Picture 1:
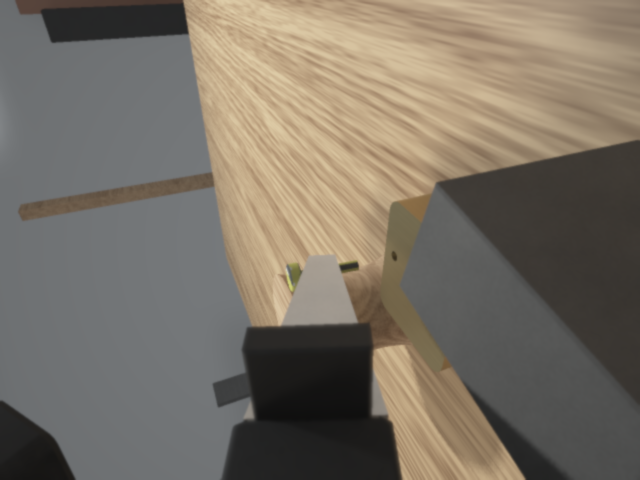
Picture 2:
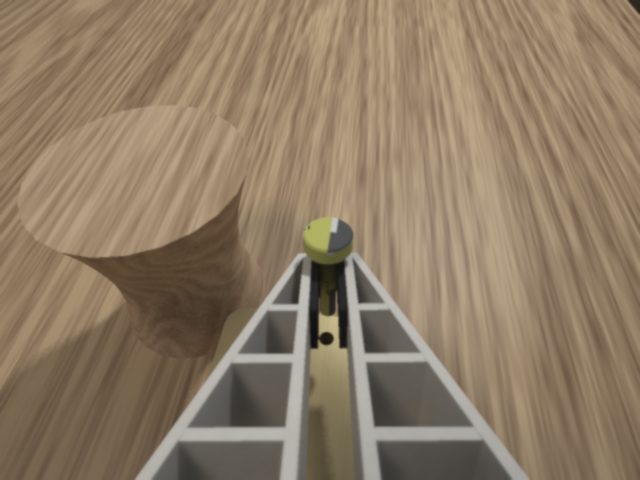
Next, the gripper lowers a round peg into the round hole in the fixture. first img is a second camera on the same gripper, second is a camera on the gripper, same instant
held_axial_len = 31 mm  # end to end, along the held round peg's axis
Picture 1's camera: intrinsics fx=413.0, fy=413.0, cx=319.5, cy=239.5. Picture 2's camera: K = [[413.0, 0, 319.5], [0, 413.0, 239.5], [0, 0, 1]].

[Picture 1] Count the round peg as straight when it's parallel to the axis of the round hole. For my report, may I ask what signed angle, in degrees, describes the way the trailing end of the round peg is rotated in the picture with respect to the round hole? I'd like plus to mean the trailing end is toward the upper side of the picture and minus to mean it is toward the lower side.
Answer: +4°
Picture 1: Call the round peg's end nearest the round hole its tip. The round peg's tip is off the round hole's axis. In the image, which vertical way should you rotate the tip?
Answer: Up
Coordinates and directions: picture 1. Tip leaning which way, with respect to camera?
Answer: Toward the camera.
